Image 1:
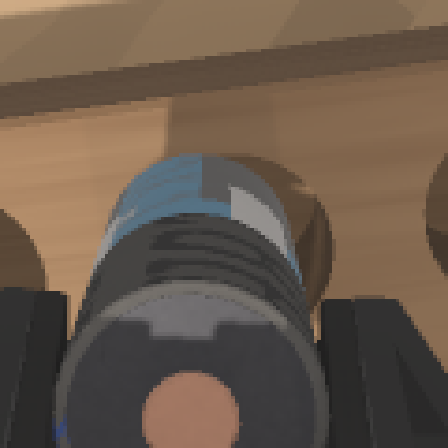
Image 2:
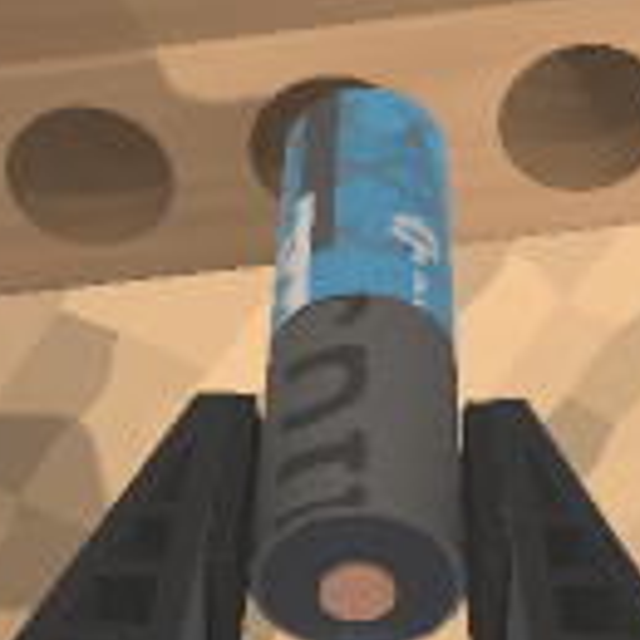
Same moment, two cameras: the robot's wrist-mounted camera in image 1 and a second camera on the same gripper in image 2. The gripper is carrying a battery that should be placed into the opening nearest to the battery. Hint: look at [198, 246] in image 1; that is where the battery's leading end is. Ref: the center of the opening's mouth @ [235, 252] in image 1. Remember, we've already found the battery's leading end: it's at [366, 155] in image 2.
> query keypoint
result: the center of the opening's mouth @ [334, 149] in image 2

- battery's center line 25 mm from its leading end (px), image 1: [196, 296]
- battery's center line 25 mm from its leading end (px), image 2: [363, 290]
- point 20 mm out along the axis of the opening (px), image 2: [331, 254]
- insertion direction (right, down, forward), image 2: [-0.02, -0.64, 0.77]
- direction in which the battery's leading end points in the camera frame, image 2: [0.00, -0.64, 0.77]
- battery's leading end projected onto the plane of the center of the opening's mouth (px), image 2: [366, 154]
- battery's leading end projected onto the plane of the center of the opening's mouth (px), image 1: [198, 245]
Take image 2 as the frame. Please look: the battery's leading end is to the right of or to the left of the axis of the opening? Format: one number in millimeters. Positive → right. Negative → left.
3.6
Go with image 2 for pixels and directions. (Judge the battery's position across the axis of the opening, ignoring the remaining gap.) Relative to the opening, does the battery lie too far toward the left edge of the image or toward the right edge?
It lies too far toward the right edge.
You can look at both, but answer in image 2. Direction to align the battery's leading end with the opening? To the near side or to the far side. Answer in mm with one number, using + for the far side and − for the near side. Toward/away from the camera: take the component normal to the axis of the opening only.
-0.6
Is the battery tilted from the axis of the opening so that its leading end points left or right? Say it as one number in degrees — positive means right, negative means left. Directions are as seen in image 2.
1
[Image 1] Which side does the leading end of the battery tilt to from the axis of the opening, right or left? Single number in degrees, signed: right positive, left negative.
-1
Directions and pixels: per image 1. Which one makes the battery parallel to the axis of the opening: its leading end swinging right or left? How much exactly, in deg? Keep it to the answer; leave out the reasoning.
1° right
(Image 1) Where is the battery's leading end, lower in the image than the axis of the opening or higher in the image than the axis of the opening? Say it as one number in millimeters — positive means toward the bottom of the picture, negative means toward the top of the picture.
-0.7
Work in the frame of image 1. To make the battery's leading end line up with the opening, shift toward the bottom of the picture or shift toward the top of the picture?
down
